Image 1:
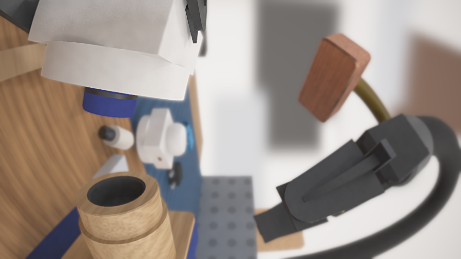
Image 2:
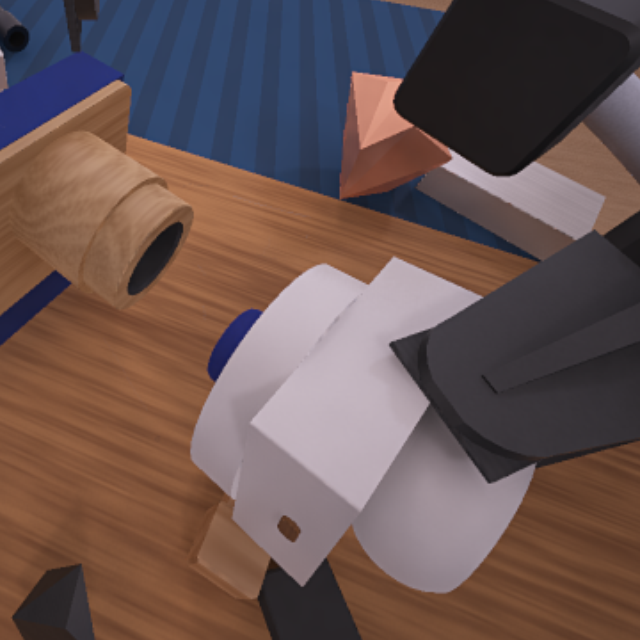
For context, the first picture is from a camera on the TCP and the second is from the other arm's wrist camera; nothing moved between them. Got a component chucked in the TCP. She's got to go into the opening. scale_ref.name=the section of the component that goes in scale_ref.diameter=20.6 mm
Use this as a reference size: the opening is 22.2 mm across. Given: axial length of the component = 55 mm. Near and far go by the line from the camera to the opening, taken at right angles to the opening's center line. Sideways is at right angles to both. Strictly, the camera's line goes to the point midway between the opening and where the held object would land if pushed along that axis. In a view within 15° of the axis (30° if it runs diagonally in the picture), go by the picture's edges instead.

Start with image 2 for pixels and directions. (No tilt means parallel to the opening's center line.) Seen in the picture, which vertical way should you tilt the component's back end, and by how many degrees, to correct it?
Down, 2°

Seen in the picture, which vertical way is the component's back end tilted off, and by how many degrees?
Up, 2°

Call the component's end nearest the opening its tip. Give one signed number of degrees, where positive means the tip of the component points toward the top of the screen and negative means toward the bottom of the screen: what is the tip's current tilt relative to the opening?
-2

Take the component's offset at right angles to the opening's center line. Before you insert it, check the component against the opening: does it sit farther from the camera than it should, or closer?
Closer

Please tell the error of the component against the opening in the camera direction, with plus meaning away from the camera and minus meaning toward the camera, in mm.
-1.8 mm

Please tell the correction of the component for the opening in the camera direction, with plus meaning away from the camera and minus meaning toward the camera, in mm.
+1.8 mm

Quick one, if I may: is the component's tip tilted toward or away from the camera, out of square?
Away

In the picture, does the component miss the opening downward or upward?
It misses downward in the picture.

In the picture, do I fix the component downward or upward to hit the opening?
Fix it upward in the picture.

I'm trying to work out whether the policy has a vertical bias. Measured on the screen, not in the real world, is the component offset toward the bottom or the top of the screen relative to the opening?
Bottom
